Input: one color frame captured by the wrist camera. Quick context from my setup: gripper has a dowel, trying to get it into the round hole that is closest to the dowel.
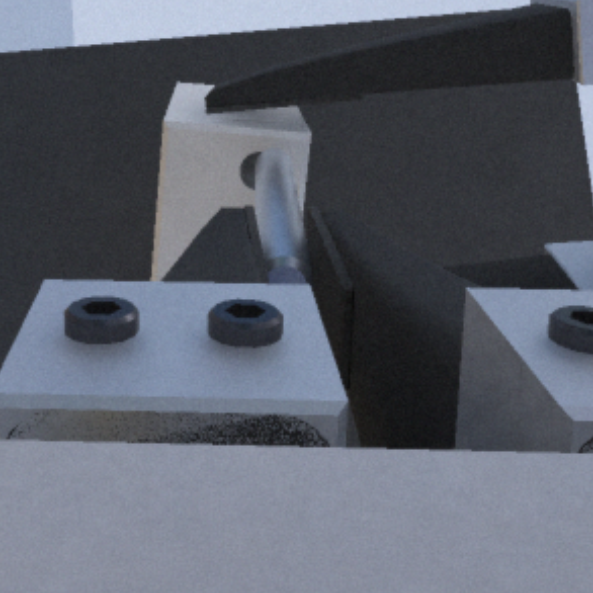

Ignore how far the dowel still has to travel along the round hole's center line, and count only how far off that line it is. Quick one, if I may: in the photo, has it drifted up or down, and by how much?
Up, 1.4 mm
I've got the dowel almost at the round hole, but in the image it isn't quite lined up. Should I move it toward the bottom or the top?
bottom
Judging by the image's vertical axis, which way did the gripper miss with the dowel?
Up
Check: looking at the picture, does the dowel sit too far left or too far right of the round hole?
Too far right
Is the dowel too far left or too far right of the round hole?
right
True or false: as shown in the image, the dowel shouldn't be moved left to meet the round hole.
False
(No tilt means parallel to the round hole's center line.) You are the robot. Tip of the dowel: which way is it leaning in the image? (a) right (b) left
a
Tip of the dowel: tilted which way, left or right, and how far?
2° to the right
